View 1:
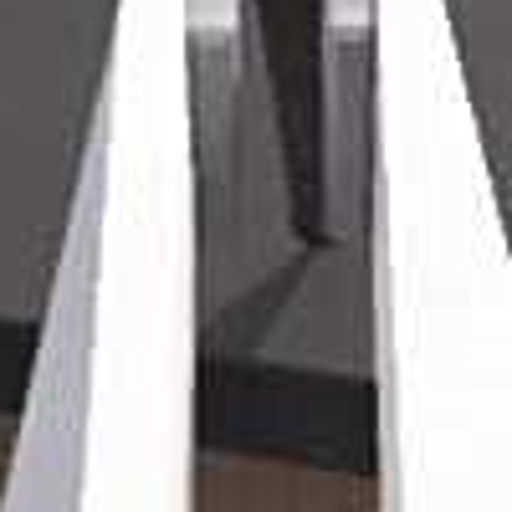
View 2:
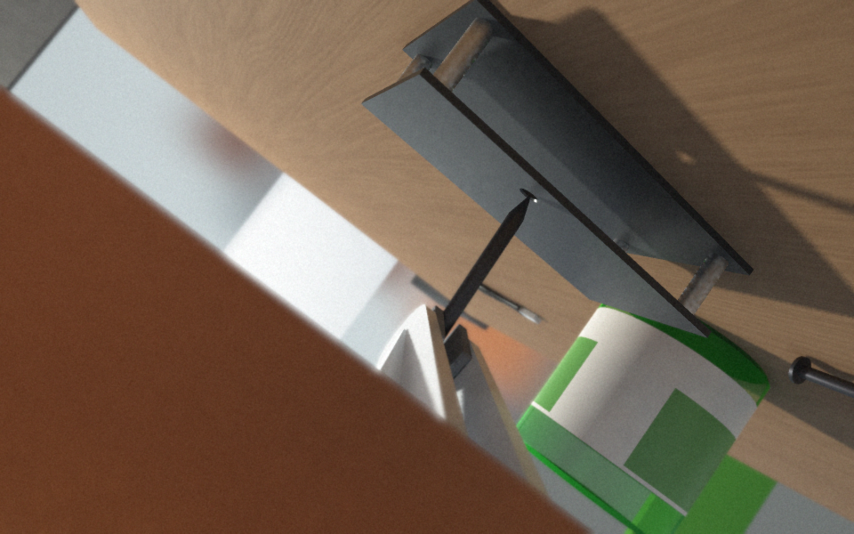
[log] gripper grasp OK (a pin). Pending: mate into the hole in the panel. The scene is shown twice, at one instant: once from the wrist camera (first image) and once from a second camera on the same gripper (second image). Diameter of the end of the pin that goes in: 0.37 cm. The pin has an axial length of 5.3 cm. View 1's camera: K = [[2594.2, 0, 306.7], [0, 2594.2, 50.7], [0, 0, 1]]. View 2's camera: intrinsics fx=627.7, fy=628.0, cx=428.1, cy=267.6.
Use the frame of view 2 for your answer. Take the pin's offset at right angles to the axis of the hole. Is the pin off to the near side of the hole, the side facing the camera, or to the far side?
near

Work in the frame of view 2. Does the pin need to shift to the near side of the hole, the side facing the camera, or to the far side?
far

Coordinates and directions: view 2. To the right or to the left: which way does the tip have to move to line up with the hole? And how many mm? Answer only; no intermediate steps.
0 mm

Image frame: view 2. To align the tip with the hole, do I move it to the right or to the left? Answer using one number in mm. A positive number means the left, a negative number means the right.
0
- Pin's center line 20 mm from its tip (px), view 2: [479, 271]
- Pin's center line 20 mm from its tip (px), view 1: [303, 99]

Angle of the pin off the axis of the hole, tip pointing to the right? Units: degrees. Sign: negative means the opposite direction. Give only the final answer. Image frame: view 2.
-2

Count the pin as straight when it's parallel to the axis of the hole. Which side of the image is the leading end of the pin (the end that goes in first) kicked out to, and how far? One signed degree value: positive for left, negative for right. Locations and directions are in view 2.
2°
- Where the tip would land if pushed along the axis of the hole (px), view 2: [531, 194]
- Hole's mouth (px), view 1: [322, 217]
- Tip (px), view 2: [529, 196]
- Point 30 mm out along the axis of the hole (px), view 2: [449, 304]
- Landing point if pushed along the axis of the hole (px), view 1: [323, 239]
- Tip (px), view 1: [323, 235]
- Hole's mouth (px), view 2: [528, 195]
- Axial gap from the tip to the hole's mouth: 1 mm

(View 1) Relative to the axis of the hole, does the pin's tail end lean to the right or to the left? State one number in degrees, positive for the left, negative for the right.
2
